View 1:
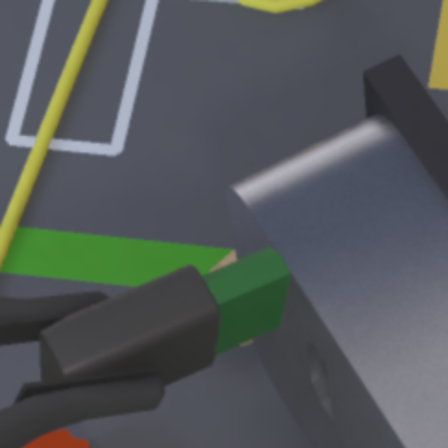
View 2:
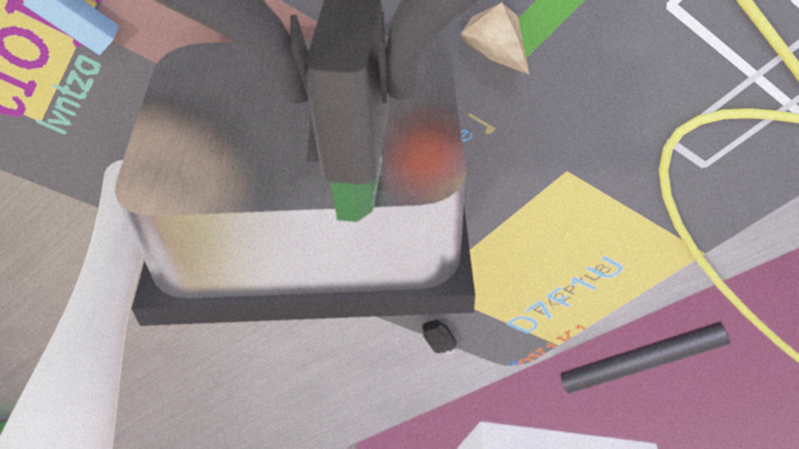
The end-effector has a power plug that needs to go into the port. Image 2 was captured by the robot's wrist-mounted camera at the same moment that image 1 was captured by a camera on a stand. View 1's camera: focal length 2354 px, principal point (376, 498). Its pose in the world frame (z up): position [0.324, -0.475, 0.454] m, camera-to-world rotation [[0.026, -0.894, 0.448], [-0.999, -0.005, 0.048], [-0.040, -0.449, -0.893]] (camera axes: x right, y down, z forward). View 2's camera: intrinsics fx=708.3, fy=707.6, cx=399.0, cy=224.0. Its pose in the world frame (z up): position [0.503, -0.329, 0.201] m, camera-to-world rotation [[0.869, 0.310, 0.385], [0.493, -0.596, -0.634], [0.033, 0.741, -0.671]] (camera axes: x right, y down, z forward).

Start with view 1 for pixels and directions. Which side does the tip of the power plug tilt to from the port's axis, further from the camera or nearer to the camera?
Further

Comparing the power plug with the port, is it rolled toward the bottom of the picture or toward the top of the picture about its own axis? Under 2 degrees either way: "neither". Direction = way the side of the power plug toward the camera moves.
Down

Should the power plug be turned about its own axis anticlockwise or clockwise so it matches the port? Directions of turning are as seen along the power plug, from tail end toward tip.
Anticlockwise

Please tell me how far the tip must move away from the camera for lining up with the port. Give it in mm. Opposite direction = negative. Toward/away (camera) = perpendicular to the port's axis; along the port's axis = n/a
15.1

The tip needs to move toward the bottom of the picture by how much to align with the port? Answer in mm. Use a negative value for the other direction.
19.8

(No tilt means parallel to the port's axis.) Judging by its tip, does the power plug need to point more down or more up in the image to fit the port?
up

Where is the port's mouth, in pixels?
(319, 377)

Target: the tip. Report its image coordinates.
(276, 283)

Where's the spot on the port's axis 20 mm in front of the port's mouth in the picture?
(228, 423)

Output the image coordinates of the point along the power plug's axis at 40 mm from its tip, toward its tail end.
(83, 367)

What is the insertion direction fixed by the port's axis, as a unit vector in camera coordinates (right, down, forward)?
[0.87, -0.45, 0.19]

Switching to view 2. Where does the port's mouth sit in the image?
(324, 131)

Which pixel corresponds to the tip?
(361, 184)

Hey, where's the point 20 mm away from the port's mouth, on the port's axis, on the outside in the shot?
(316, 68)

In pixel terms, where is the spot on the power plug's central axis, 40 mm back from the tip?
(347, 54)

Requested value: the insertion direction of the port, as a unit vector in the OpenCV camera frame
[0.02, 0.67, 0.74]

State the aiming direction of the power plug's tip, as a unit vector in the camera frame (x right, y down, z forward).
[0.02, 0.59, 0.81]

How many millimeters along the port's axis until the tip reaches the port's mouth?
2.2 mm

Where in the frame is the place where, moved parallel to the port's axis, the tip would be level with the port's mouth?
(361, 191)

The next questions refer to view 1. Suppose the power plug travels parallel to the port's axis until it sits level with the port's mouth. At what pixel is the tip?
(286, 277)

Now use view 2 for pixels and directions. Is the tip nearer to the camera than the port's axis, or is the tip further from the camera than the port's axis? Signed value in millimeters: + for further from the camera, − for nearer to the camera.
-23.7

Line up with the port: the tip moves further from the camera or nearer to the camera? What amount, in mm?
Further, 23.7 mm

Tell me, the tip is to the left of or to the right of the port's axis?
Right
